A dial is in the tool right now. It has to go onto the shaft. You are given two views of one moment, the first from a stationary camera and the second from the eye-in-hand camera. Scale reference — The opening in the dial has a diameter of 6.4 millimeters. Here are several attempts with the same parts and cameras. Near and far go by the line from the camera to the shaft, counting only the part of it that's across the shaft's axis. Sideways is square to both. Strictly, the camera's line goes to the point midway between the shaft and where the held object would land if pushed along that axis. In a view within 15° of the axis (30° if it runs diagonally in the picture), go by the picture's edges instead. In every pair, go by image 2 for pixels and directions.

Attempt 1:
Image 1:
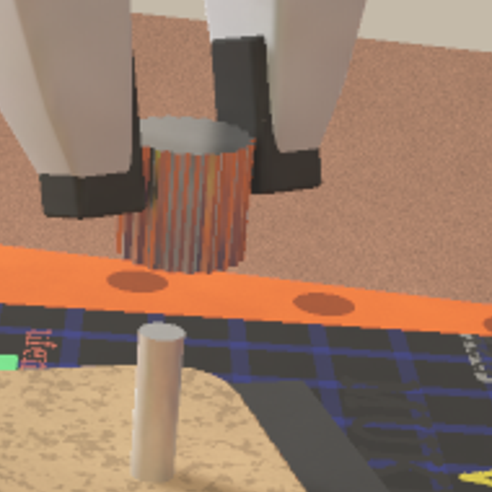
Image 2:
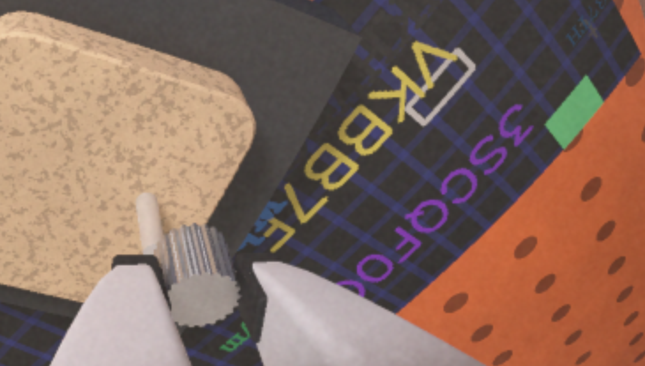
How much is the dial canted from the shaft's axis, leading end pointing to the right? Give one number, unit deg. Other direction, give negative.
0
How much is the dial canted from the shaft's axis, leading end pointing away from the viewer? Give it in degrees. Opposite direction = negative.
0
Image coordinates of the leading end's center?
(190, 251)
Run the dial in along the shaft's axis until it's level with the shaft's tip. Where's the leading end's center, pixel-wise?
(185, 230)

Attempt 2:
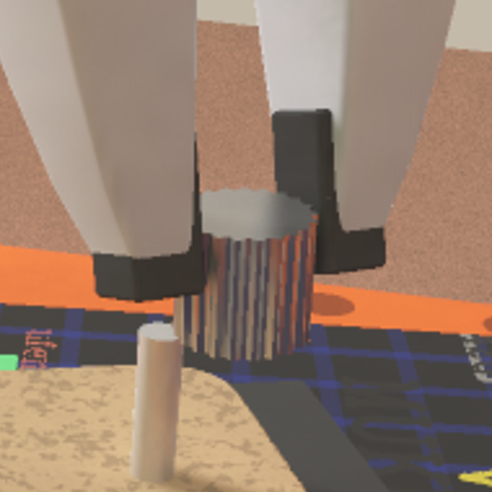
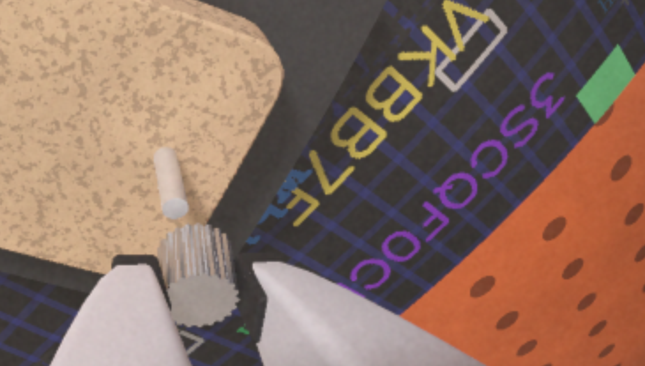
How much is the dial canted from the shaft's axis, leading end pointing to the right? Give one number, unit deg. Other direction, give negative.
4
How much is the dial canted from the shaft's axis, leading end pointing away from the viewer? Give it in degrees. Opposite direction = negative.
0
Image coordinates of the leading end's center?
(194, 251)
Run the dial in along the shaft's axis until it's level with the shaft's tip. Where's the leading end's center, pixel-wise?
(192, 242)

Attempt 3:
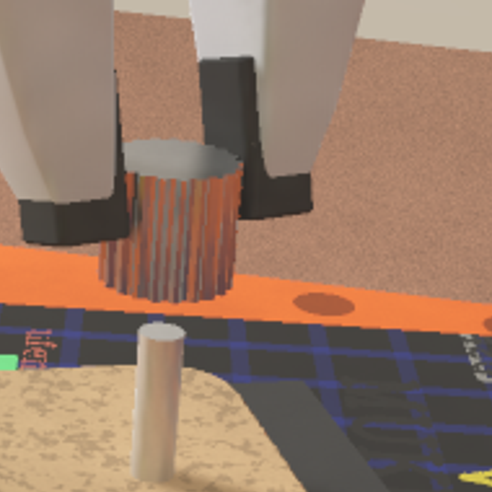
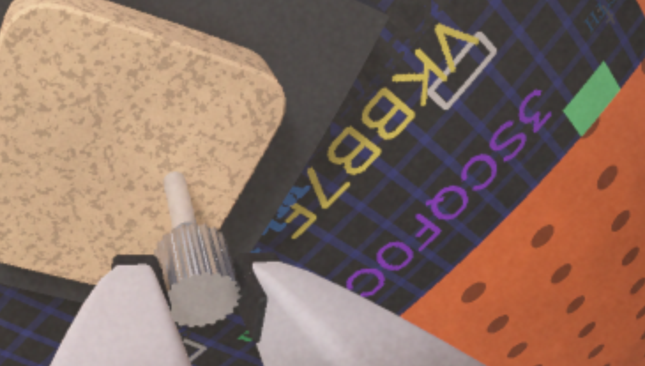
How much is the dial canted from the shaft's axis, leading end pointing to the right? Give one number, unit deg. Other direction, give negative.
0
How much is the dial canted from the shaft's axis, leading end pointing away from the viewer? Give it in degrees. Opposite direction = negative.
0
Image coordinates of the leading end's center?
(190, 251)
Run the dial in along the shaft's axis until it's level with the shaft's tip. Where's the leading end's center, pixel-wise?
(185, 231)

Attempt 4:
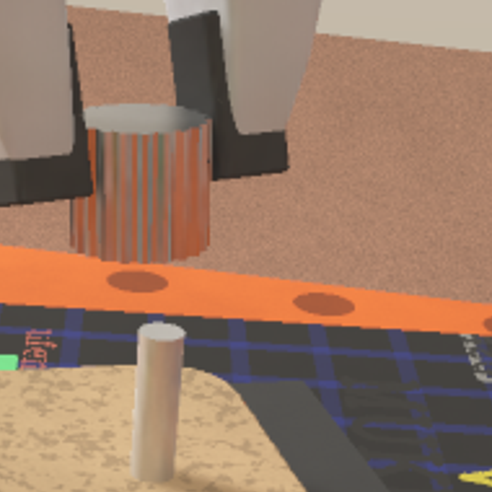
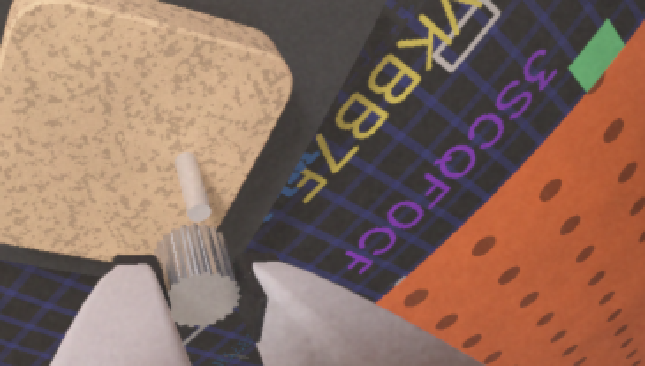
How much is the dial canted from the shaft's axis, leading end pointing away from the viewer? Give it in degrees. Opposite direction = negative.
5
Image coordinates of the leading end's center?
(190, 251)
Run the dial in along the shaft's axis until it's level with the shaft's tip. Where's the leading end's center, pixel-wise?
(182, 214)

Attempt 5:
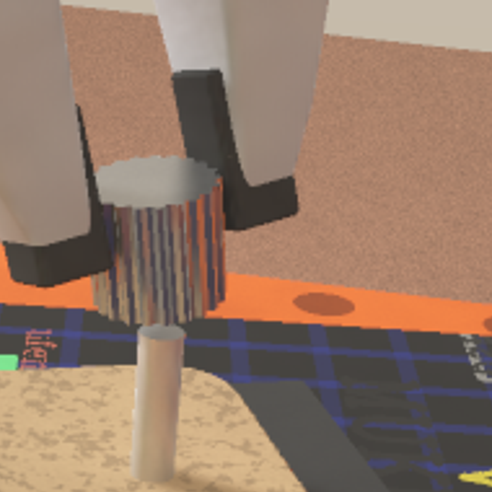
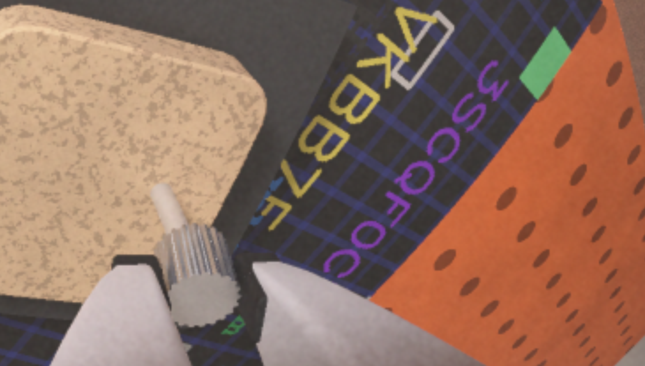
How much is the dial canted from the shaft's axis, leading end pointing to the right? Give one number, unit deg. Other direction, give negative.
8
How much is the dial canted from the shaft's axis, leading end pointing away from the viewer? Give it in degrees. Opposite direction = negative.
3
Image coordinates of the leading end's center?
(190, 251)
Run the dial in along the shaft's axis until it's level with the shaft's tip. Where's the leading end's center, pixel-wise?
(185, 239)

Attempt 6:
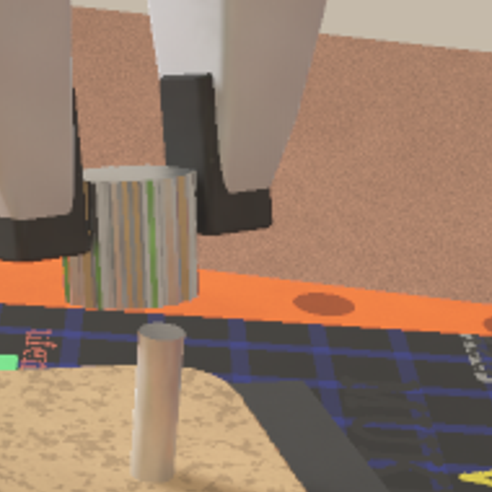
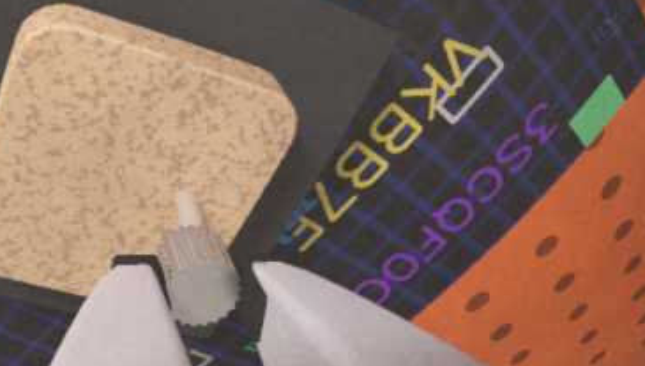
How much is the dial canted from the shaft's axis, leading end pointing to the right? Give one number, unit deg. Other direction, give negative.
-4
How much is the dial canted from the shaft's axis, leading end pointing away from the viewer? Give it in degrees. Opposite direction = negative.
11
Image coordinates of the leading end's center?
(189, 256)
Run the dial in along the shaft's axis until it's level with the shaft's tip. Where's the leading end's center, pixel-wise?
(186, 244)
